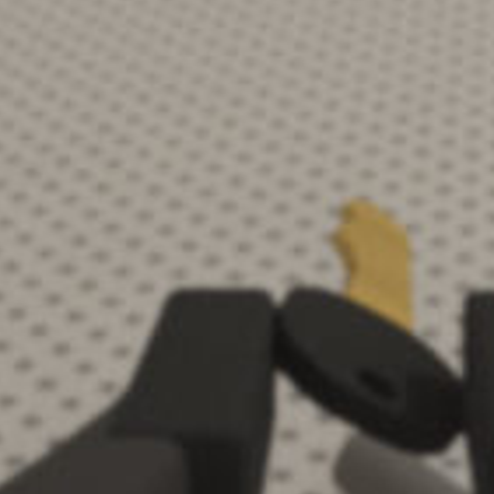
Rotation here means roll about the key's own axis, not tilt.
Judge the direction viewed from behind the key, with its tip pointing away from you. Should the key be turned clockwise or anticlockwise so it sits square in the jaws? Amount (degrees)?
31° anticlockwise

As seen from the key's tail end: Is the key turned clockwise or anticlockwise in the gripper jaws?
Clockwise

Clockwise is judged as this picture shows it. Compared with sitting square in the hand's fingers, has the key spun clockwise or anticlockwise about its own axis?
Clockwise

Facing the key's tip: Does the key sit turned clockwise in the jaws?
No
